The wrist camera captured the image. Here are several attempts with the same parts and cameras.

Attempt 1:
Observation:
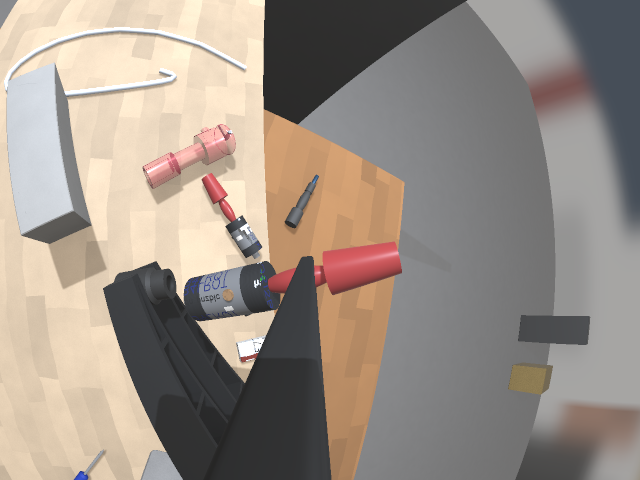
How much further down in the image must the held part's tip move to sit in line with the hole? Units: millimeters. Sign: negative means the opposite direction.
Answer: -8
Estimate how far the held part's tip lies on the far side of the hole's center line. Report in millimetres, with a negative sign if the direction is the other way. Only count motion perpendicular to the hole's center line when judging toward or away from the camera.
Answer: 2
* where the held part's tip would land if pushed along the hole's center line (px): (174, 302)

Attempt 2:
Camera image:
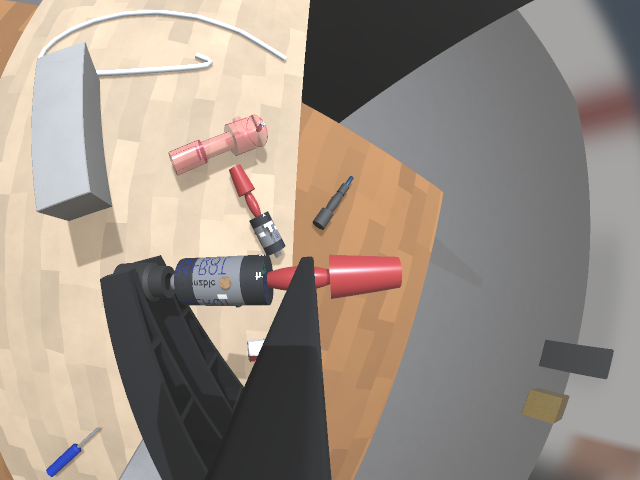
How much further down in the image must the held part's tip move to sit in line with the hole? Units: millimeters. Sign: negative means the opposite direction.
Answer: 0
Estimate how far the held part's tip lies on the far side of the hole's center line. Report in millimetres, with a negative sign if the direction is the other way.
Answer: 0
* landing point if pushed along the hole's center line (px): (169, 281)

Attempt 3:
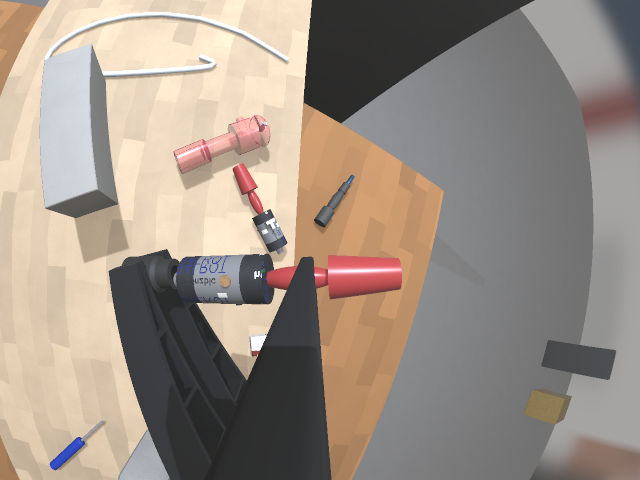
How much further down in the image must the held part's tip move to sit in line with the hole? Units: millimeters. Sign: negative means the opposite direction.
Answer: -2
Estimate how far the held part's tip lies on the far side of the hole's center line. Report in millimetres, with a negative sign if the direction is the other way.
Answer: -3
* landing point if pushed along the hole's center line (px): (171, 279)

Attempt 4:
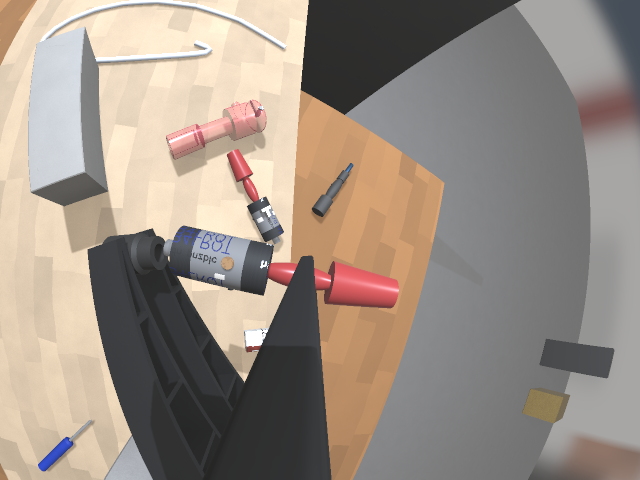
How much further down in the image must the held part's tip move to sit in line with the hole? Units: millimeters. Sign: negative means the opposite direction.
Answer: 2
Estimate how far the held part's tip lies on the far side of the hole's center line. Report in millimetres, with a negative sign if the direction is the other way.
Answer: -1
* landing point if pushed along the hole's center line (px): (157, 247)

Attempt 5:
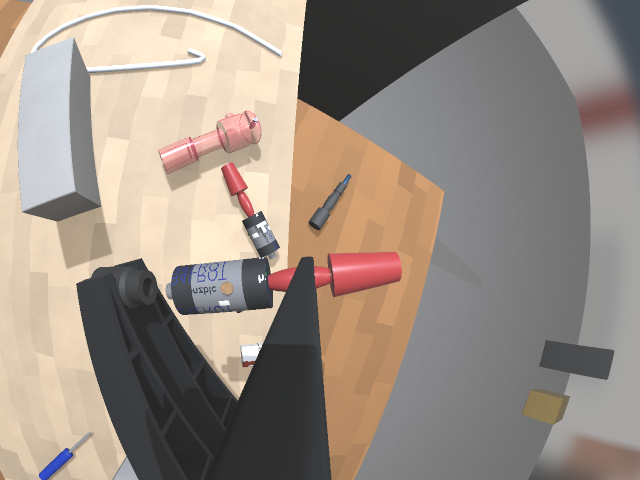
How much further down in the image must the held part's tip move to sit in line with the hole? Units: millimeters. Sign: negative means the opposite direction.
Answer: -1
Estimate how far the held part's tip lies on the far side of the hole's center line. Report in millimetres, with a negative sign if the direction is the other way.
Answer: 5
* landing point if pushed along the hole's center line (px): (156, 291)

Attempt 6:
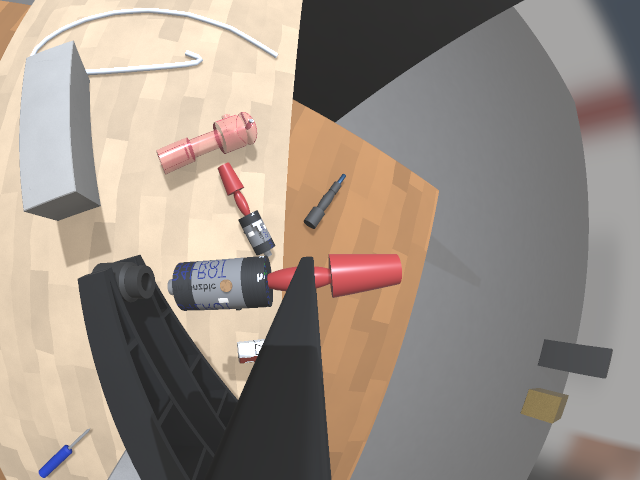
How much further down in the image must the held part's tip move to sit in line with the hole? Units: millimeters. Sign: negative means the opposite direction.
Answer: -2
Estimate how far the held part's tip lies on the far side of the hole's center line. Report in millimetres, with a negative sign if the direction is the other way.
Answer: 3
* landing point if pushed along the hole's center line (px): (151, 287)
